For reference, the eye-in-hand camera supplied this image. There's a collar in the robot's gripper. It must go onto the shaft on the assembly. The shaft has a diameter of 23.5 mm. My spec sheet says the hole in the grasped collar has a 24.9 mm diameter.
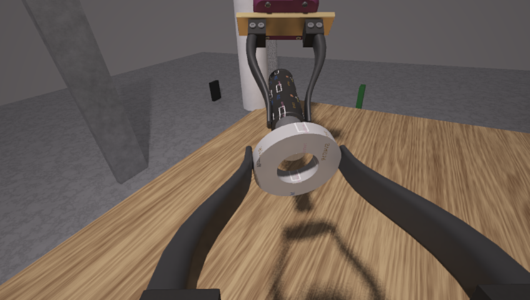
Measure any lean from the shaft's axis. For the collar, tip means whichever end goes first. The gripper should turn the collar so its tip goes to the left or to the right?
So the tip goes to the right.

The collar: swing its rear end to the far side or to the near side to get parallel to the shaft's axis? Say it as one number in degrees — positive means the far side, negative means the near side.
-6

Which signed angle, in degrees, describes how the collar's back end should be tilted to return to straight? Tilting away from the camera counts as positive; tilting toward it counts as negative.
-6°

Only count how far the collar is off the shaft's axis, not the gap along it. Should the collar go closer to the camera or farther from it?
Farther

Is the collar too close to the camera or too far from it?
Too close
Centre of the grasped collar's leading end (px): (293, 156)
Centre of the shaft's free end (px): (292, 149)
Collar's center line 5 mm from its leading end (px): (295, 162)
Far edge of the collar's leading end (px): (297, 182)
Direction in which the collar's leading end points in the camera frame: [-0.17, -0.67, 0.73]
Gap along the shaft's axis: 32 mm
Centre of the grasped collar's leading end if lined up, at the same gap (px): (297, 178)
